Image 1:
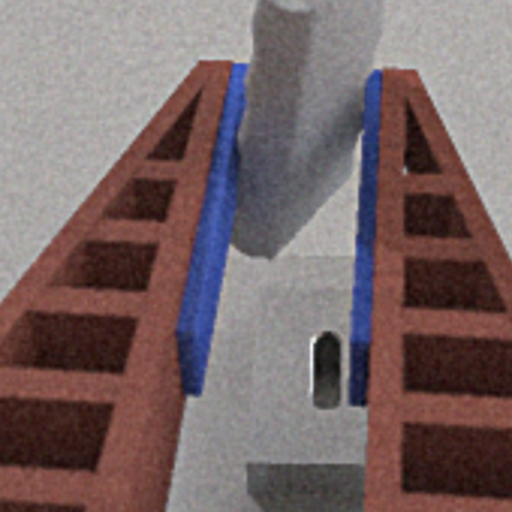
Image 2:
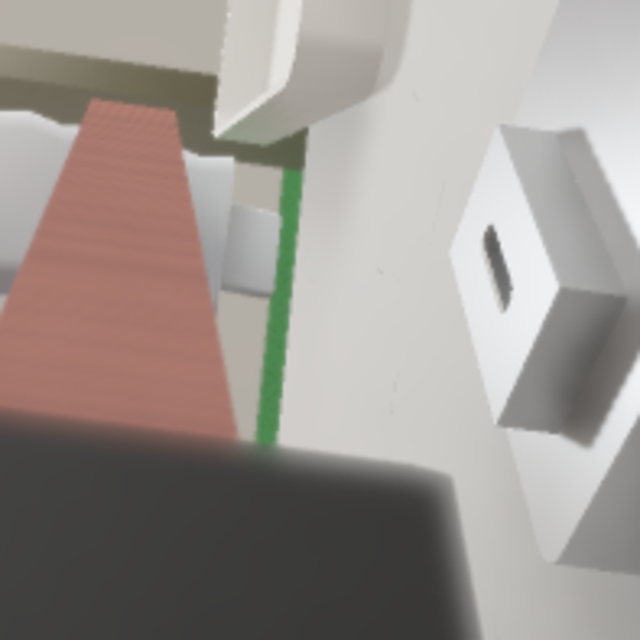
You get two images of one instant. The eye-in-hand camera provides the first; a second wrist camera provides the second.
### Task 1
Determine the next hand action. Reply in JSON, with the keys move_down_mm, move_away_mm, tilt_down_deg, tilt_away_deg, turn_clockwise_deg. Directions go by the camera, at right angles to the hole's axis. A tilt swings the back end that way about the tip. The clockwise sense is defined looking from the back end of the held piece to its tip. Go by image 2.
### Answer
{"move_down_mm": -1.9, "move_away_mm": -4.5, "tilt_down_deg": 4, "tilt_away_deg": 7, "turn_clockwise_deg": -33}
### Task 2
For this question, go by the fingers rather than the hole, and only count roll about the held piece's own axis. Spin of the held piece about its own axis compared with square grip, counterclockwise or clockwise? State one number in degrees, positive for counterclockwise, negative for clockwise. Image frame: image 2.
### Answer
-30
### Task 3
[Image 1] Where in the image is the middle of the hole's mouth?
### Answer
(326, 369)
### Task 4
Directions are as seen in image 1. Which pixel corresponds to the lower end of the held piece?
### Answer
(286, 233)
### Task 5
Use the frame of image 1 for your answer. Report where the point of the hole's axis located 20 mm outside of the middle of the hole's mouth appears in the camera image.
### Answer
(327, 250)
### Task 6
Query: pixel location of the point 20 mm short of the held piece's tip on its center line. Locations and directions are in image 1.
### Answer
(310, 96)
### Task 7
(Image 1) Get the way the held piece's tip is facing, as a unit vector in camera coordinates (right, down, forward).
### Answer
[-0.13, 0.77, 0.62]
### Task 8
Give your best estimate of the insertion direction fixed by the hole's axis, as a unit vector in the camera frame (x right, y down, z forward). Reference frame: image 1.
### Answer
[-0.01, 0.81, 0.59]
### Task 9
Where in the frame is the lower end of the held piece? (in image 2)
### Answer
(274, 256)
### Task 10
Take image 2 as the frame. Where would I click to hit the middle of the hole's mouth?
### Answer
(496, 267)
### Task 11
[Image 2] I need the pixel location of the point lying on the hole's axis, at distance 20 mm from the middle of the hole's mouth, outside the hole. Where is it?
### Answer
(285, 237)
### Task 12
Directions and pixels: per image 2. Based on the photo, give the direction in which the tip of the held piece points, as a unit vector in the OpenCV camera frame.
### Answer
[0.97, 0.22, 0.13]
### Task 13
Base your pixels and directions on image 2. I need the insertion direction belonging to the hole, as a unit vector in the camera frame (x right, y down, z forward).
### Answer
[0.99, 0.14, 0.02]
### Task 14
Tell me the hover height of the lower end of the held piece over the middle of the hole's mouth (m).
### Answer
0.020
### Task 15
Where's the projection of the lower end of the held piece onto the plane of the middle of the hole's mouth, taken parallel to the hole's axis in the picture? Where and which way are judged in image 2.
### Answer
(478, 285)
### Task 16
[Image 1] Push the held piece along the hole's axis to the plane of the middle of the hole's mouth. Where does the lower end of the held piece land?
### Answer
(289, 352)
